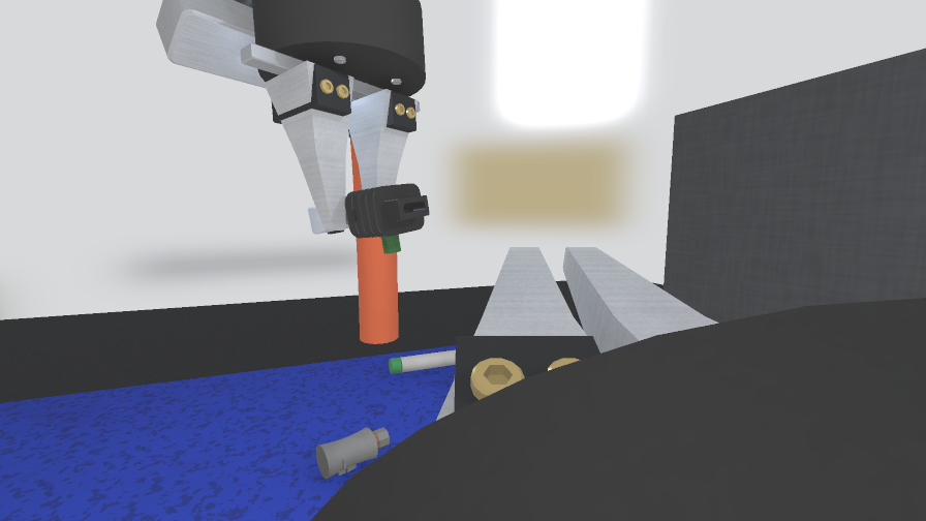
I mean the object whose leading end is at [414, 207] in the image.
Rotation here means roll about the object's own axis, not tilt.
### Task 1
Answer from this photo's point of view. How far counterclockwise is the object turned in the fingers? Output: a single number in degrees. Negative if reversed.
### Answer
8
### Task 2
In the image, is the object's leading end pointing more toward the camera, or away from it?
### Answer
Toward
